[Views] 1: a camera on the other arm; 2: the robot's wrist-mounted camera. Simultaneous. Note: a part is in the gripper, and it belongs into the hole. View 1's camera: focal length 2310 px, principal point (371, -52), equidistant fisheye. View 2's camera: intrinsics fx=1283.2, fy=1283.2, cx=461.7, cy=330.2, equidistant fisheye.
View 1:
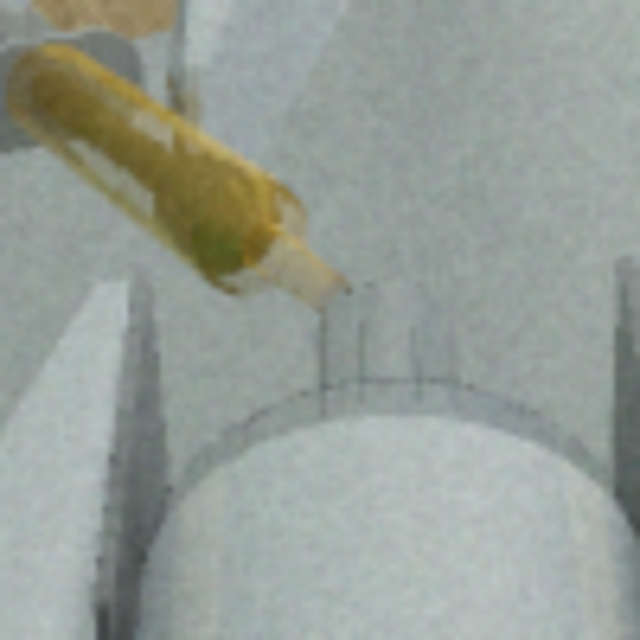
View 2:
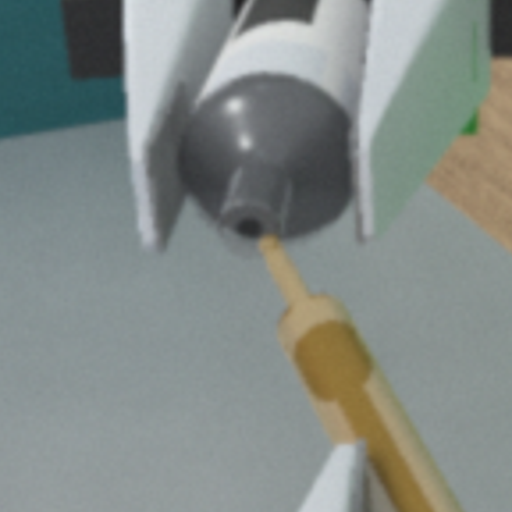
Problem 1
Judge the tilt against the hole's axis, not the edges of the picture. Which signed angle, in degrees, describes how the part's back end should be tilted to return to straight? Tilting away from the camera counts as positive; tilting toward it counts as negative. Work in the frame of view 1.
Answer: -17.5°
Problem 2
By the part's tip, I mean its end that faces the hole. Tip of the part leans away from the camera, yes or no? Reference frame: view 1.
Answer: No
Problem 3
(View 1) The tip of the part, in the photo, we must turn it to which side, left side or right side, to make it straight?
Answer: left
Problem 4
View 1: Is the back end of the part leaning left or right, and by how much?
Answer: Left, 23.2°
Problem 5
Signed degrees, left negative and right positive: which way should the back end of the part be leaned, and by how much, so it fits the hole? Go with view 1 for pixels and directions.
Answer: +23.2°
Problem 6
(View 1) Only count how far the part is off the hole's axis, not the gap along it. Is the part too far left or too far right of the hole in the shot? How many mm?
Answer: Left, 3.4 mm
